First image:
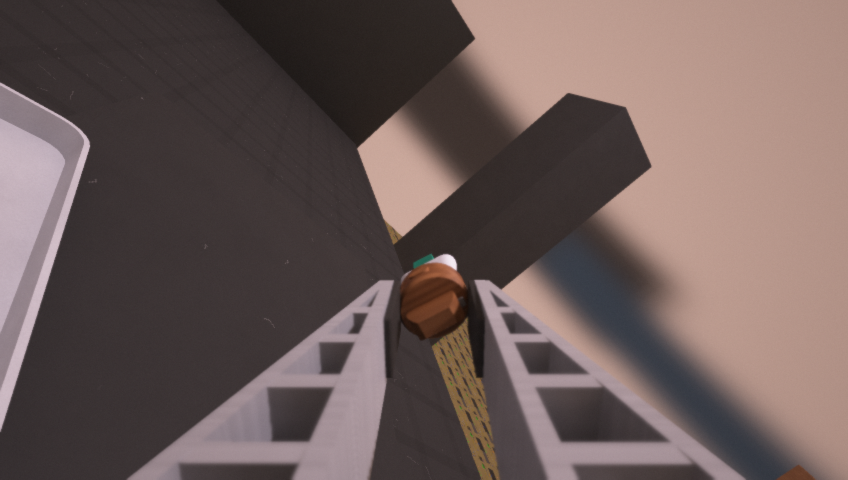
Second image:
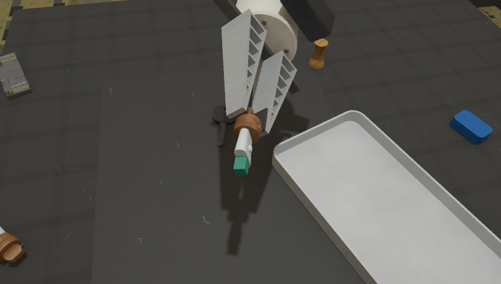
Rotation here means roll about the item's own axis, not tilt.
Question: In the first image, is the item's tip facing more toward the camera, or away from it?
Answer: away

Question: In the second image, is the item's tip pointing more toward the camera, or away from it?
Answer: toward

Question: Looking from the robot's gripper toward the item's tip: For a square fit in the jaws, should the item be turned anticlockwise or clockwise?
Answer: clockwise
